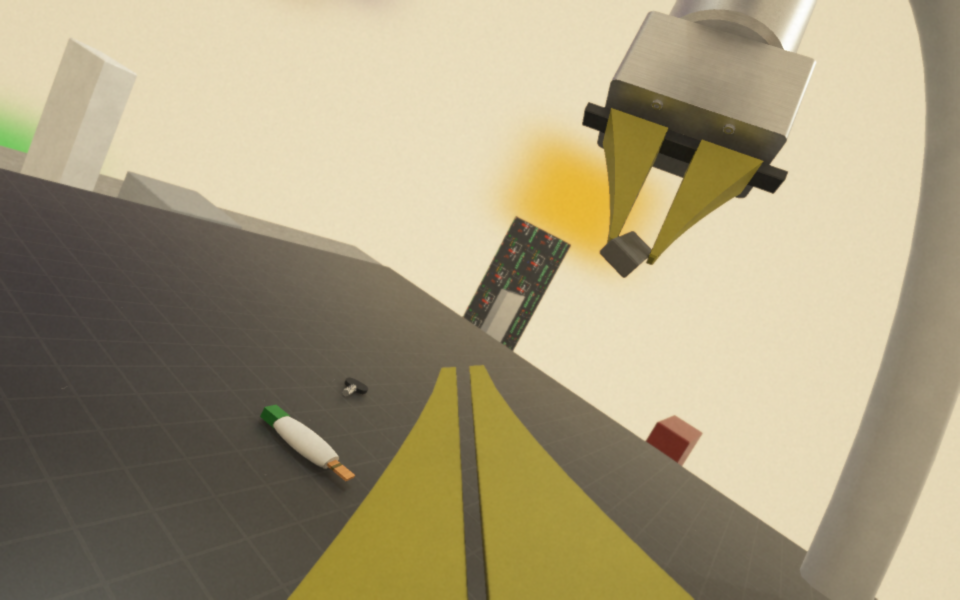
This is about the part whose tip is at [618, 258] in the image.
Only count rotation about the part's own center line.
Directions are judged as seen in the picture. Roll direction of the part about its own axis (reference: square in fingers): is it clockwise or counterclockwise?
Clockwise
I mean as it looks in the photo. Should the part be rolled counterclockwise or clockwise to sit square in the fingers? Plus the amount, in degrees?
Counterclockwise, 23°
